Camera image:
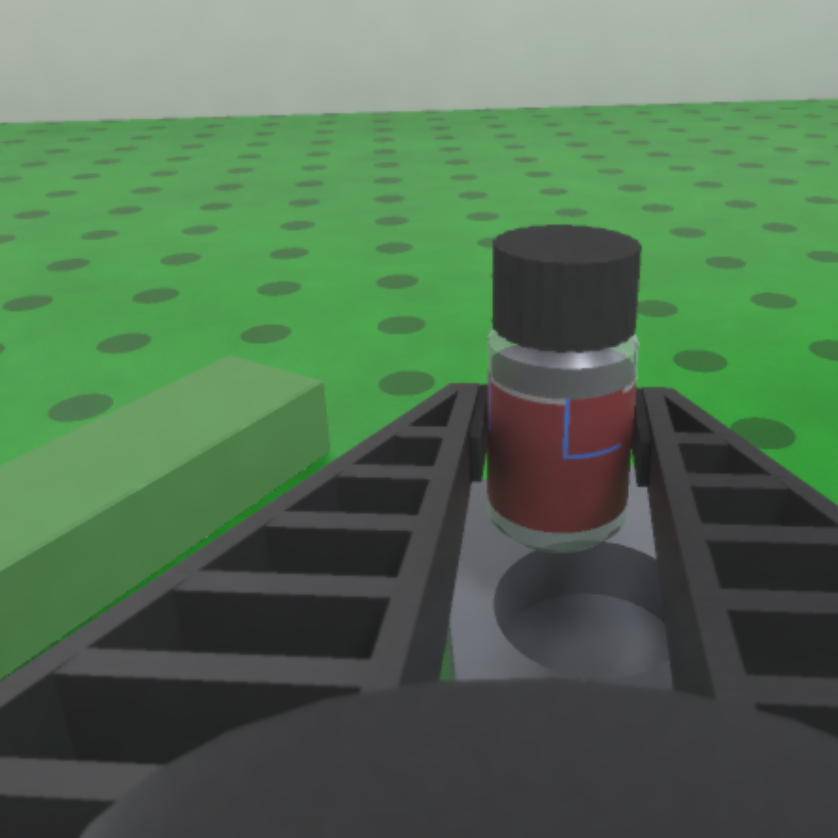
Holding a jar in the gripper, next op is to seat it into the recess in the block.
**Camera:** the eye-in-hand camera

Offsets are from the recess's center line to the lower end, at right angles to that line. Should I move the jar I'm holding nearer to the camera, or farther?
I should move it nearer.
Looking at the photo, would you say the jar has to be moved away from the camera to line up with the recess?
No
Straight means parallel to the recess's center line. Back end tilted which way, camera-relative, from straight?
Away from the camera.
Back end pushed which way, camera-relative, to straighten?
Toward the camera.
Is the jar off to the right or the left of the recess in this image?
The left
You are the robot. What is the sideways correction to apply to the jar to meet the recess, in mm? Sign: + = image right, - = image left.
+5.9 mm
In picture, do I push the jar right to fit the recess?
Yes
